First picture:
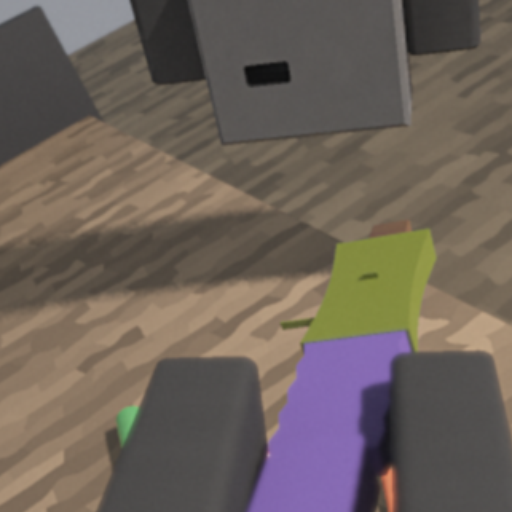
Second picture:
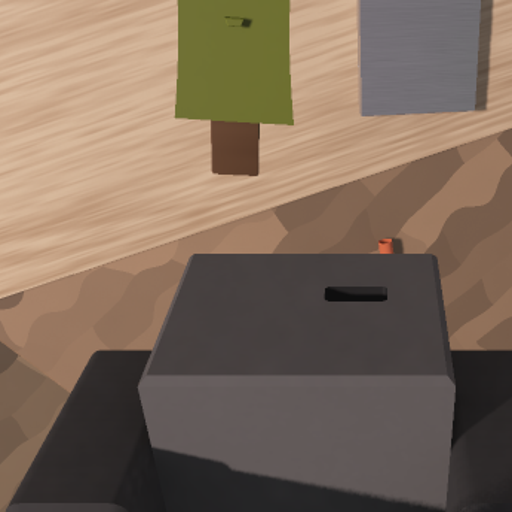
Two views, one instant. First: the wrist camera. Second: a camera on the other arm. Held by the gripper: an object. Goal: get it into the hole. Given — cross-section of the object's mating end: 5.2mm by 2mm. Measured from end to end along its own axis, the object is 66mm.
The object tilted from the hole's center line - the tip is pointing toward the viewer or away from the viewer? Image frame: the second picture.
toward
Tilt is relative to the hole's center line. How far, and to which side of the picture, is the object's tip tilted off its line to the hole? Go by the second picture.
6° to the left
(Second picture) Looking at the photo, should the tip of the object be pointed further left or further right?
It should be pointed further right.
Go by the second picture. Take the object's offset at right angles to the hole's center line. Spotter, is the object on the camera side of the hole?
No
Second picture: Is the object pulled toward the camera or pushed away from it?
pushed
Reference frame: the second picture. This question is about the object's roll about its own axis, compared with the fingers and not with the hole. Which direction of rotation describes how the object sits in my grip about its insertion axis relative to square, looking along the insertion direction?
Counterclockwise
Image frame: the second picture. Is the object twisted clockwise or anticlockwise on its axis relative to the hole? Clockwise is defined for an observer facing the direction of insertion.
anticlockwise
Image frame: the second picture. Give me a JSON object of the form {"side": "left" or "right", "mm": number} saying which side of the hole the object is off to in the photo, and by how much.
{"side": "left", "mm": 11.4}
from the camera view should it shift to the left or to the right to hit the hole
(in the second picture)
to the right
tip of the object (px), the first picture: (392, 228)
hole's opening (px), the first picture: (267, 74)
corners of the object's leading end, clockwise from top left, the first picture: (372, 224), (409, 218), (412, 232), (376, 238)
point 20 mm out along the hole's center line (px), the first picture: (237, 126)
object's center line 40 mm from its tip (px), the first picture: (339, 422)
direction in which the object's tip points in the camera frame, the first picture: [0.16, -0.63, 0.76]
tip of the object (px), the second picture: (235, 172)
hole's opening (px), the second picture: (356, 293)
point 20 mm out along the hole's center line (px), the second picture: (352, 67)
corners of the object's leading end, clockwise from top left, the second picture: (212, 167), (258, 170), (258, 176), (211, 174)
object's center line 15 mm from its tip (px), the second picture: (234, 25)
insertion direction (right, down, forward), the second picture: [0.00, 0.79, 0.61]
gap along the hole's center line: 3.5 mm
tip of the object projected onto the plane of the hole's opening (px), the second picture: (238, 202)
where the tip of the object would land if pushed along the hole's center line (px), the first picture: (393, 217)
